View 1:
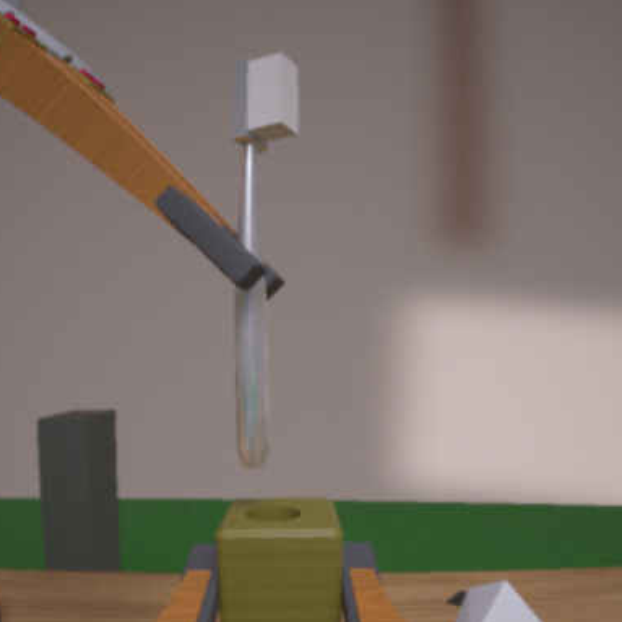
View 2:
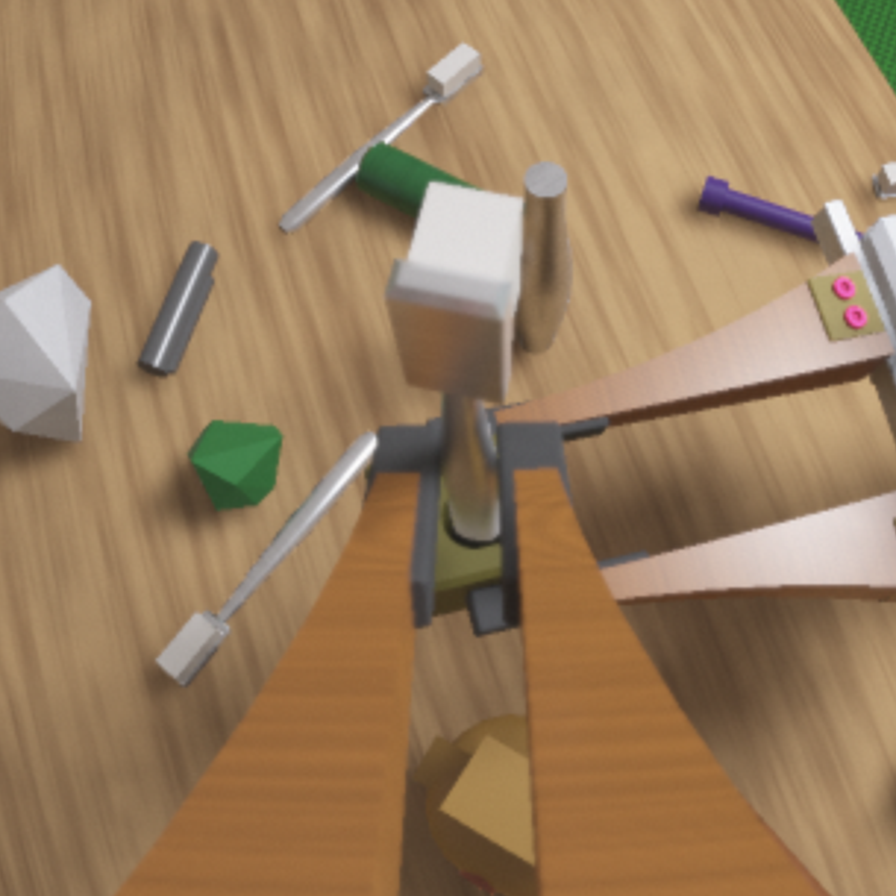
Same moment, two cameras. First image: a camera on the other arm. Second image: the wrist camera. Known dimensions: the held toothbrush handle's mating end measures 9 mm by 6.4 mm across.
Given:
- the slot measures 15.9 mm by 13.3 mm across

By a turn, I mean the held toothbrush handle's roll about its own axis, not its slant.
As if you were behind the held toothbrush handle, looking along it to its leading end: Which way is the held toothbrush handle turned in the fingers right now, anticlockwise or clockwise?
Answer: clockwise

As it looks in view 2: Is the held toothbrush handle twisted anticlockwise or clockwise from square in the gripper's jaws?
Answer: clockwise

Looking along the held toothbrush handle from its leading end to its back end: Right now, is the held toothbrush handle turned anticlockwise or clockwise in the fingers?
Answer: anticlockwise
